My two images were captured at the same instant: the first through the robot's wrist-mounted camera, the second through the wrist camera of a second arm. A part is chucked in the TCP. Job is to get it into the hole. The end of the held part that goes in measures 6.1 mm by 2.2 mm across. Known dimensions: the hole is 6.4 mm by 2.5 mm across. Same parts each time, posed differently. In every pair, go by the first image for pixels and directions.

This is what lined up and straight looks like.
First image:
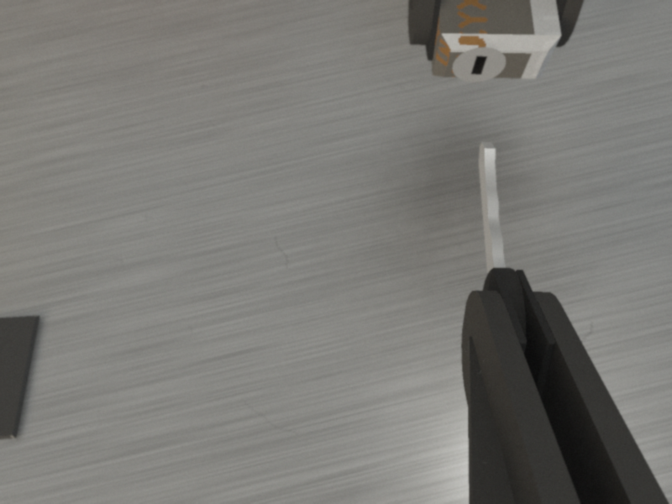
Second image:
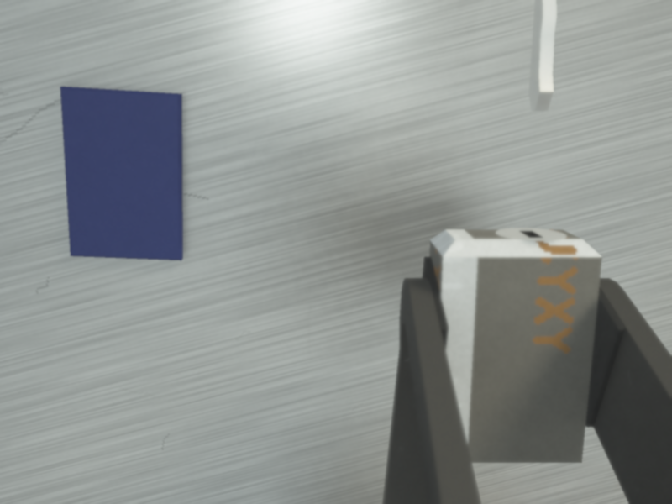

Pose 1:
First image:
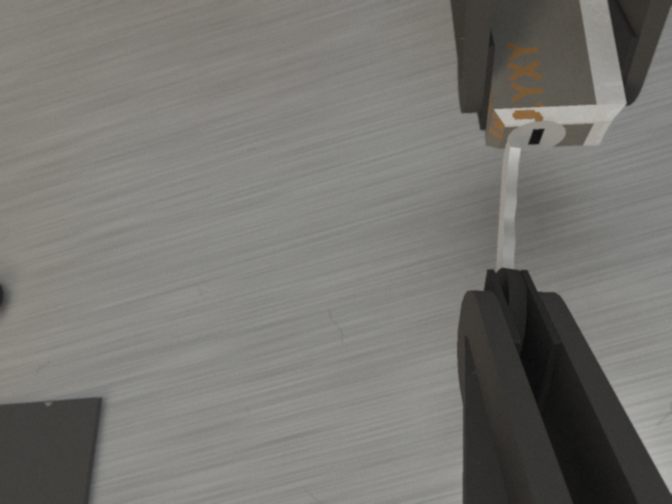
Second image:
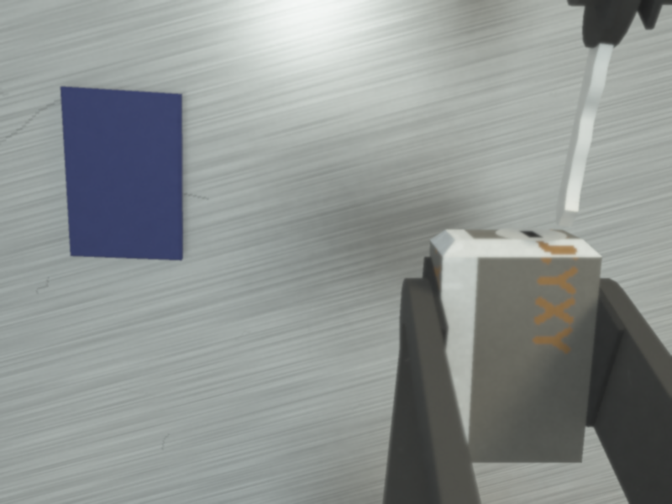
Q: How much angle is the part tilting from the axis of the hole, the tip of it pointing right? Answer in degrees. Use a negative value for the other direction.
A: 7.3

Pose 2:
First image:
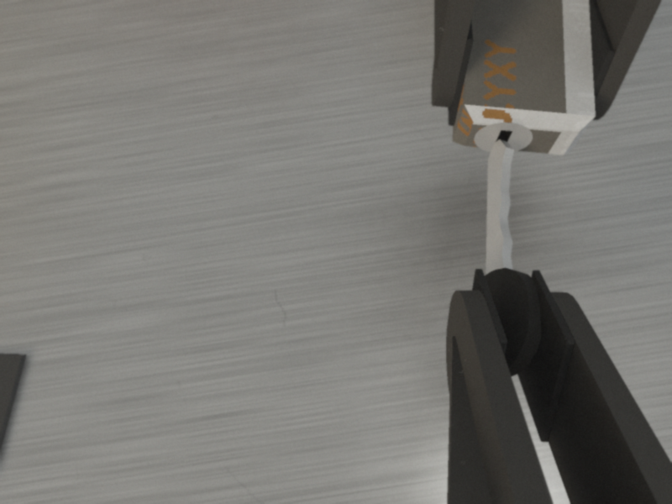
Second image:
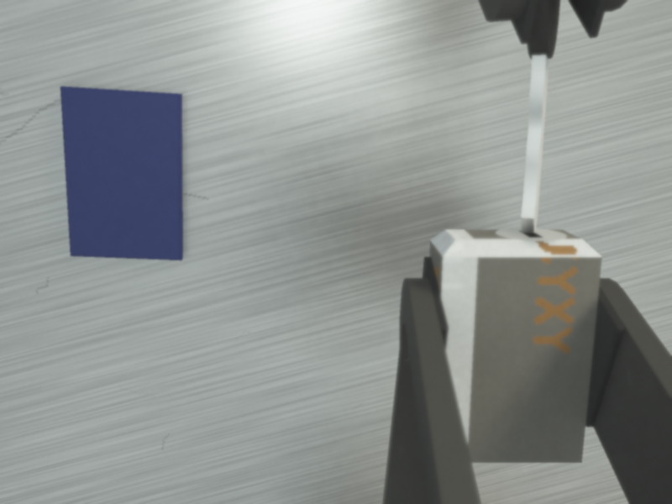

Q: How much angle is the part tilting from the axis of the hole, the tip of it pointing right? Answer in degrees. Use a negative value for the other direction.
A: 0.0

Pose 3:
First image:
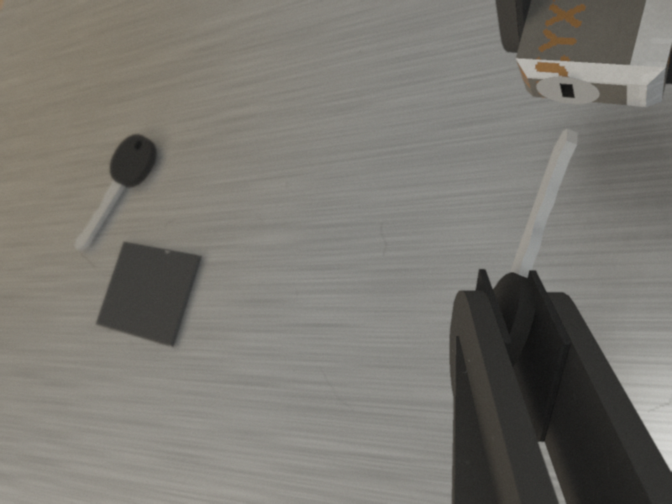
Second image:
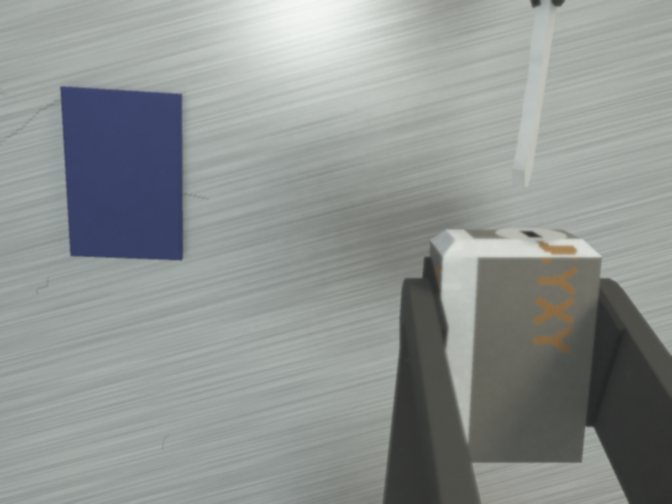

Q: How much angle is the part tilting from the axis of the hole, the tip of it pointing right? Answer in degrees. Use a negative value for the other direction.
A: 4.6

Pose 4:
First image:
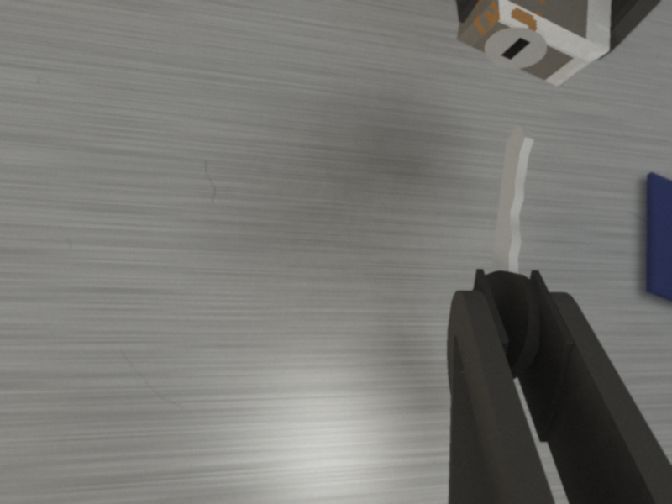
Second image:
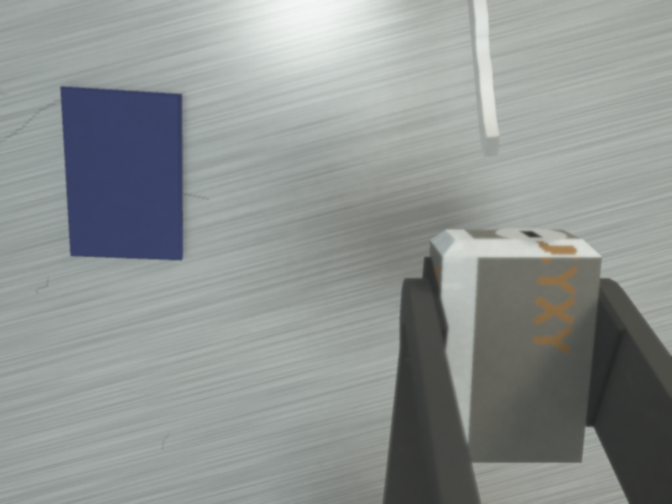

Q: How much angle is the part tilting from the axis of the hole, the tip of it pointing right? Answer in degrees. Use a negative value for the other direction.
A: 0.8
